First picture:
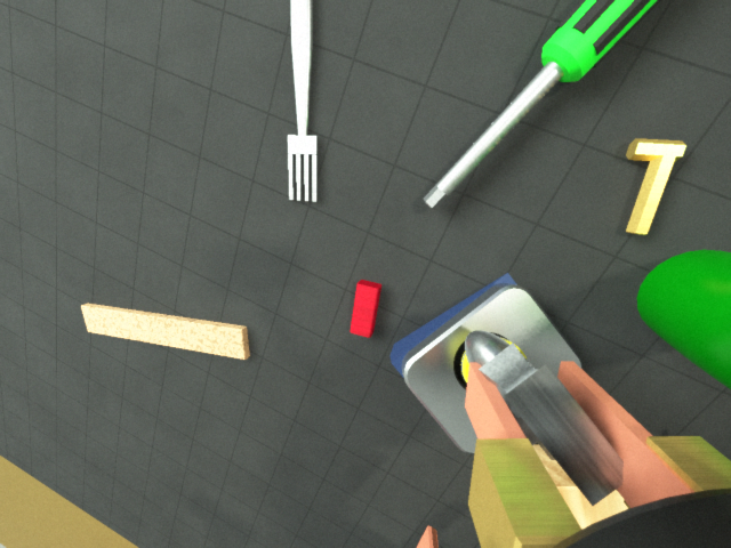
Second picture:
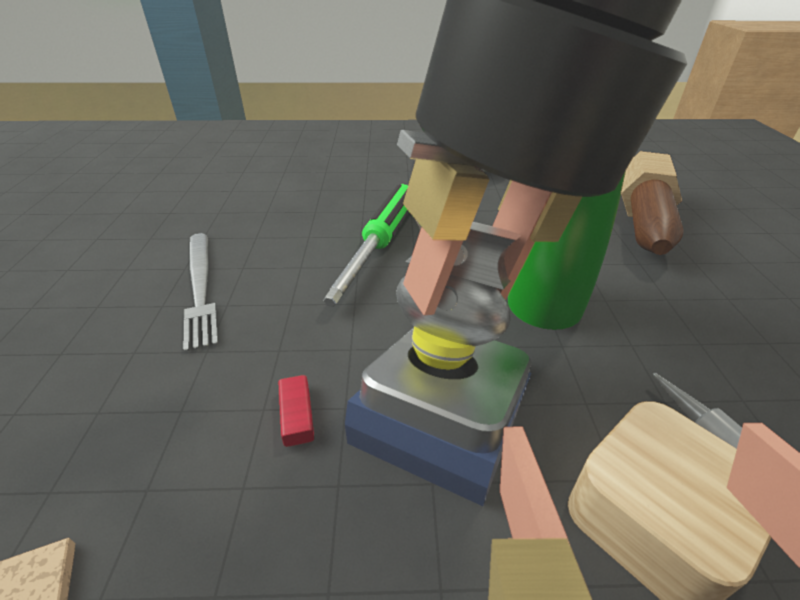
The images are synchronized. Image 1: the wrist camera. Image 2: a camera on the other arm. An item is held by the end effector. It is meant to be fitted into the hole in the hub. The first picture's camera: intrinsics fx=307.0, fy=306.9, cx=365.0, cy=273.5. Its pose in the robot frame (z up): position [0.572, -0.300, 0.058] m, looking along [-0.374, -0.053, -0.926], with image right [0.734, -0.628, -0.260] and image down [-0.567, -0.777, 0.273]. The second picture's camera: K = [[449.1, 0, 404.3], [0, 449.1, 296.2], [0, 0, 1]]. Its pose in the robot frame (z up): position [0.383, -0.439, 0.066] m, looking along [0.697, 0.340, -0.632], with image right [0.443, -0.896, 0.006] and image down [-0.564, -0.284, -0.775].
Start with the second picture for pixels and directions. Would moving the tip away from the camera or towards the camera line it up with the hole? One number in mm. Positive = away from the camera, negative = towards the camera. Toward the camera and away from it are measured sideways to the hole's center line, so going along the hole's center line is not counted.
-2
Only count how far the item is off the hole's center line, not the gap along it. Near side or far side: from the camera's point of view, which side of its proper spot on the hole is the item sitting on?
Far side
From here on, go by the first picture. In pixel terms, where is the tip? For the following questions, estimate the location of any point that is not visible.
[486, 360]
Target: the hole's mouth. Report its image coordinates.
[486, 364]
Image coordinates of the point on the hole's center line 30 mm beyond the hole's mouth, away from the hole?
[512, 389]
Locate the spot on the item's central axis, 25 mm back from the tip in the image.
[507, 379]
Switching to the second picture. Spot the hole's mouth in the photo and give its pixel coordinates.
[442, 359]
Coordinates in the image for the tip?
[440, 357]
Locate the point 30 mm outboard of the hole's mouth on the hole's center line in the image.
[454, 304]
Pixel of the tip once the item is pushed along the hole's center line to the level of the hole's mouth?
[440, 357]
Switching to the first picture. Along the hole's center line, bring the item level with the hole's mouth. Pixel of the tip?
[486, 360]
